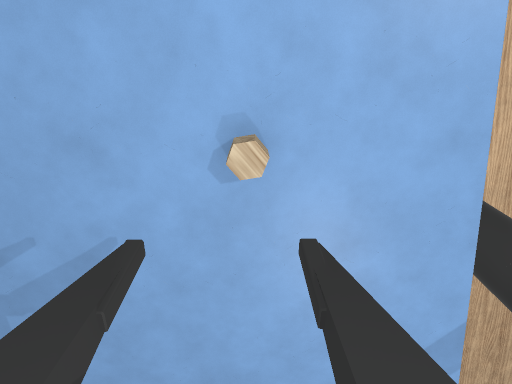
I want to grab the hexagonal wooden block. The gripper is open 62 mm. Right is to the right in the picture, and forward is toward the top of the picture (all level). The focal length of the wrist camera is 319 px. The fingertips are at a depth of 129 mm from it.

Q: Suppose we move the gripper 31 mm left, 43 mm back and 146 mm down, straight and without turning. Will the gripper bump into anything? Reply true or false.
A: false

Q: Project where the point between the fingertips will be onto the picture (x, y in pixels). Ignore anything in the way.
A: [200, 195]
